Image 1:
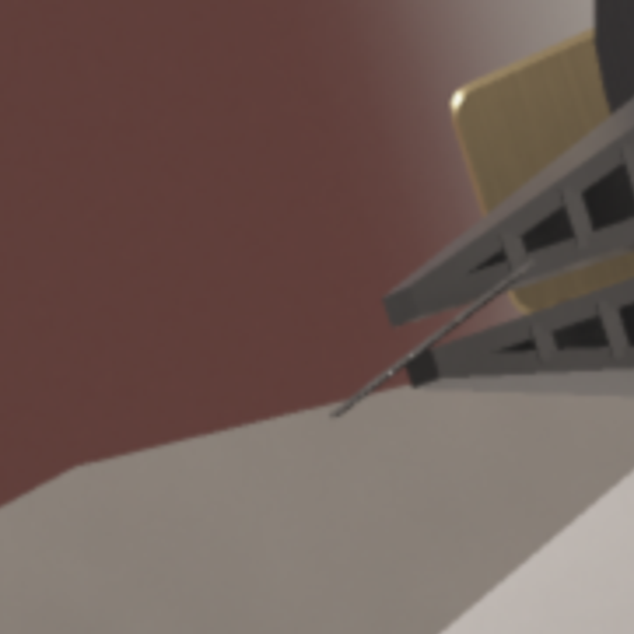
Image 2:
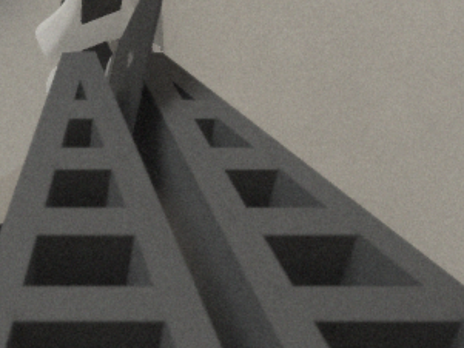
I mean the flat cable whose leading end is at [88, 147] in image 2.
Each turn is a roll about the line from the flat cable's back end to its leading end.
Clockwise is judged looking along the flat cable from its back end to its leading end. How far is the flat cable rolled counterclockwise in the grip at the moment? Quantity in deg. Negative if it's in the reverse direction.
-17
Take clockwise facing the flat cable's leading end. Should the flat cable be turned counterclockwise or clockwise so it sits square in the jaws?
Clockwise
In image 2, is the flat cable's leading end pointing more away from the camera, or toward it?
Away
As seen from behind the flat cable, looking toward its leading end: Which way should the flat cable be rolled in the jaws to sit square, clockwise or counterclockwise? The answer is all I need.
Counterclockwise
